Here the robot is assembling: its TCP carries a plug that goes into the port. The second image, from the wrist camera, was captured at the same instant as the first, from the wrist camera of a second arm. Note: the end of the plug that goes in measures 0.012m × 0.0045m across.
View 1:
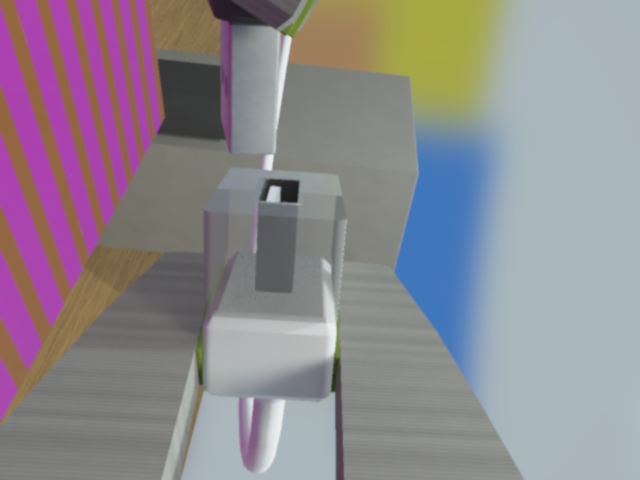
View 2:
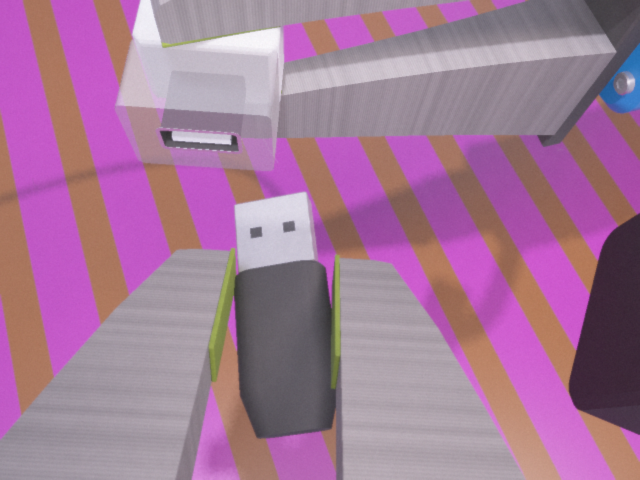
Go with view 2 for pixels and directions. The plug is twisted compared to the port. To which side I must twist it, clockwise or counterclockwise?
Clockwise
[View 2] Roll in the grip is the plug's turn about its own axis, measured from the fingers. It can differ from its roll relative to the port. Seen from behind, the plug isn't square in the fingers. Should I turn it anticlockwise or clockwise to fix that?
clockwise
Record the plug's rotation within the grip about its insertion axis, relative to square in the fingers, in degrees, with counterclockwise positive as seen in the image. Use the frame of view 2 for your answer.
+12.6°
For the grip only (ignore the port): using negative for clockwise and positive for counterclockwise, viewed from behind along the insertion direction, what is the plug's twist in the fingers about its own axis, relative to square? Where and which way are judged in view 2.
12.6°
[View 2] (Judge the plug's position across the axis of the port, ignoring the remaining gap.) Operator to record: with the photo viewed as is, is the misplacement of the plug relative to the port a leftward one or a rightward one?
Rightward
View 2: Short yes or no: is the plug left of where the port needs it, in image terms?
No
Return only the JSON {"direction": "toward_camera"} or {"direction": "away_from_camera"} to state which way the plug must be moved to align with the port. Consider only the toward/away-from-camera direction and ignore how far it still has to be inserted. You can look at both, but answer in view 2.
{"direction": "toward_camera"}
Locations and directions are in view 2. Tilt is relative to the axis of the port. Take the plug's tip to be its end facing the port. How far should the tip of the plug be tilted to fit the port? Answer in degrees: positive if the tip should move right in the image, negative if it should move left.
+9.3°
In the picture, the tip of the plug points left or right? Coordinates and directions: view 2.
left
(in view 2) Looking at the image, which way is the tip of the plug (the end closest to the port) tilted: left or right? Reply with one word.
left
